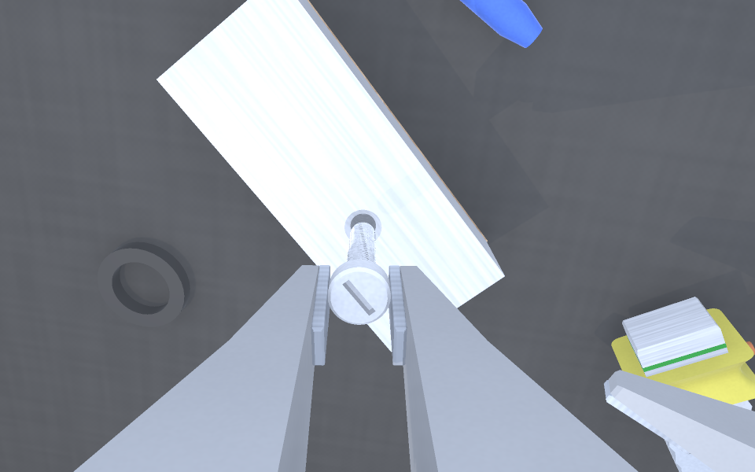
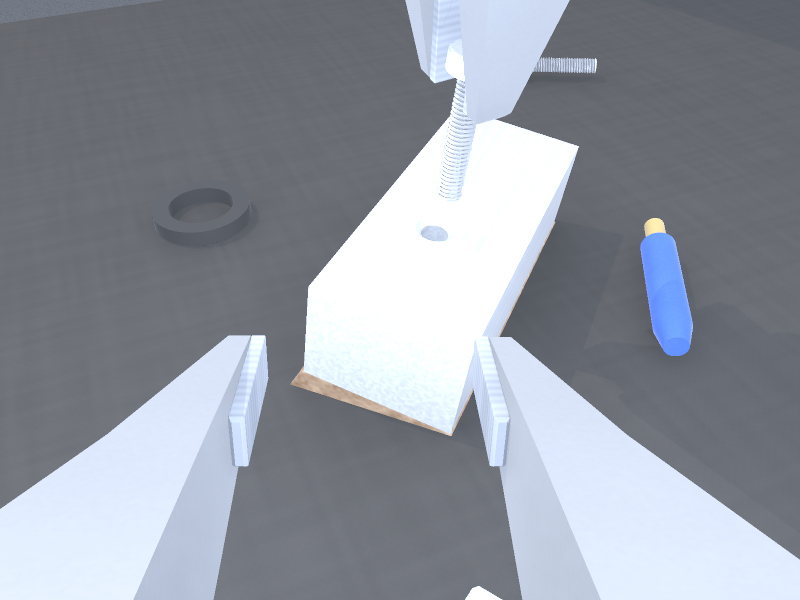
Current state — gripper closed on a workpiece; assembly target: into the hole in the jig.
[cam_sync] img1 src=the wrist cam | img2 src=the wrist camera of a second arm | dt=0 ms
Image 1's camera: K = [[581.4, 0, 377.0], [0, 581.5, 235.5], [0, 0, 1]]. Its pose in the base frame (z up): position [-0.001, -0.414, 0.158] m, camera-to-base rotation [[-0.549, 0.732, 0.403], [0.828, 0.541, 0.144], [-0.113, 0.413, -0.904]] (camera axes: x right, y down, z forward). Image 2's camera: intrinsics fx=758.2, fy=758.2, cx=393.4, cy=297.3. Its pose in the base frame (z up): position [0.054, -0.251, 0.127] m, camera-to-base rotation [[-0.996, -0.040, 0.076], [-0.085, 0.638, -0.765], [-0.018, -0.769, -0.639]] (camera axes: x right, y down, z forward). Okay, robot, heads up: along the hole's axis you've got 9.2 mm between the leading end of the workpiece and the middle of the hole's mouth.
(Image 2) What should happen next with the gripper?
Shift the workpiece 1.3 mm left and 0.9 mm towards the camera. Then guide it straight in.
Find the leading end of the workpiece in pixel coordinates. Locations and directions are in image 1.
[362, 233]
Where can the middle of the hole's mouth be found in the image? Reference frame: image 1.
[363, 227]
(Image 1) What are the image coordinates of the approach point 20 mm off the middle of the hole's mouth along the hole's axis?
[361, 256]
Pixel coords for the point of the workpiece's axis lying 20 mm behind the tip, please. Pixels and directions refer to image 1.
[360, 265]
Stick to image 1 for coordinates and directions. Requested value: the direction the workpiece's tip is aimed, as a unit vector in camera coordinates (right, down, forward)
[0.00, -0.33, 0.94]
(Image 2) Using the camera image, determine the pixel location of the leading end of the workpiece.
[448, 195]
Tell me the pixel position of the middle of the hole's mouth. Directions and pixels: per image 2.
[435, 229]
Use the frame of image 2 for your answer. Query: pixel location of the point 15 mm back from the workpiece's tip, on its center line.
[459, 138]
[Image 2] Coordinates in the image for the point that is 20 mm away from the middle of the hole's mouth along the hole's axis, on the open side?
[449, 156]
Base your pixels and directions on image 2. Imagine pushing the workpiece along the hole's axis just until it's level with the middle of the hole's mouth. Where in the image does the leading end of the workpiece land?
[441, 227]
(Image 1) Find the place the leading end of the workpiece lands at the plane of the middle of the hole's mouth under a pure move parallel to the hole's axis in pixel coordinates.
[363, 221]
